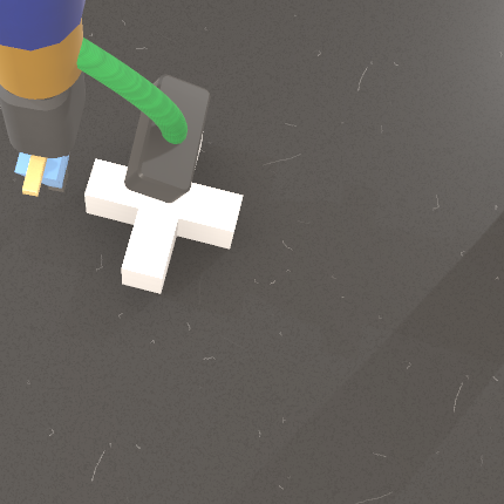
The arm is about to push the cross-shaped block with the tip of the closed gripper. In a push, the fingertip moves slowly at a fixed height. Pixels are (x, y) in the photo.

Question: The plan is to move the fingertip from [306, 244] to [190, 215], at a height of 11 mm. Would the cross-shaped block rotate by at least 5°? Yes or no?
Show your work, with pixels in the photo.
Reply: In the photo, it goes mostly left.
The center of mass is at [163, 204].
The push's line passes through the center of mass.
Pushing left, through the center of mass, slides it with almost no turn.
Answer: No
